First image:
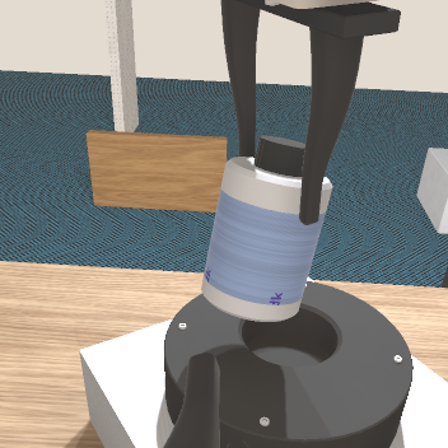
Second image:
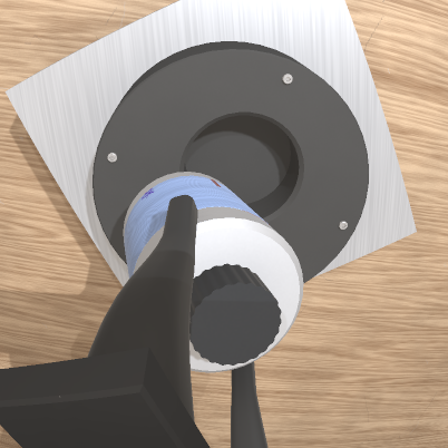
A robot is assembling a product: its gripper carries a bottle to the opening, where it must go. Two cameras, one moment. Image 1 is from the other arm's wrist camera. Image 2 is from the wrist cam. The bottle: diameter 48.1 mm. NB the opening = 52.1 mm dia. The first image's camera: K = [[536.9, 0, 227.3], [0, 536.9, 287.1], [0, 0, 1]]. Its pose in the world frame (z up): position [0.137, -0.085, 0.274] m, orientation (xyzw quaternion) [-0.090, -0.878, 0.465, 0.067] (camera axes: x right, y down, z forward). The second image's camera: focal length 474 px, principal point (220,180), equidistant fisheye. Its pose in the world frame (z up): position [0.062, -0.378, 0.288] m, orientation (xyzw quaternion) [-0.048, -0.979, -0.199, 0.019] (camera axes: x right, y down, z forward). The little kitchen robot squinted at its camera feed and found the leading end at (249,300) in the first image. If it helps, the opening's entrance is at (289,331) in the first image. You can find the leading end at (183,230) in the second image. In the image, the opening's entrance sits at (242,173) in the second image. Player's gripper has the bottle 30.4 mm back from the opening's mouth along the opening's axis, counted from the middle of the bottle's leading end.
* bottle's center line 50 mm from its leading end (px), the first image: (272,200)
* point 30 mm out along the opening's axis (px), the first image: (295,285)
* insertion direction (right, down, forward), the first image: [-0.03, 0.83, 0.56]
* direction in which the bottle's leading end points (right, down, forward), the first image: [-0.20, 0.90, 0.38]
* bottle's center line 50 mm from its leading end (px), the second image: (212,283)
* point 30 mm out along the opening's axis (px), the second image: (250,202)
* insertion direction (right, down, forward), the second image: [-0.06, -0.39, 0.92]
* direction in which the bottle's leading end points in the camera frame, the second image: [-0.24, -0.22, 0.95]
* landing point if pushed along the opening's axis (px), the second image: (184,198)
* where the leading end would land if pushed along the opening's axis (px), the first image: (245,348)

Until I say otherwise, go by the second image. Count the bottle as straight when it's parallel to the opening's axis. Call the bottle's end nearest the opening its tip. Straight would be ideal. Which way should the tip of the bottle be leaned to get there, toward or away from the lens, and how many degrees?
Toward the lens, 9°

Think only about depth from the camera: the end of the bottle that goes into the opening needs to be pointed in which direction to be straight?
Toward the camera

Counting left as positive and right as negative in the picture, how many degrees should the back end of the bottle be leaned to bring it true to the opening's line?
12°

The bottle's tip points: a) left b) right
a

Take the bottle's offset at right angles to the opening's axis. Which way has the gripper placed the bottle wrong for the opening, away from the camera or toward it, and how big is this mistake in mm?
Away from the camera, 9 mm.

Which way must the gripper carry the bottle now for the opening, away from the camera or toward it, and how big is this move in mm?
Toward the camera, 9 mm.

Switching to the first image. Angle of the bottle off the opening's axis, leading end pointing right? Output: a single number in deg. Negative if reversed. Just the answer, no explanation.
-8

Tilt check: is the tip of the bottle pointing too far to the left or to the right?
left
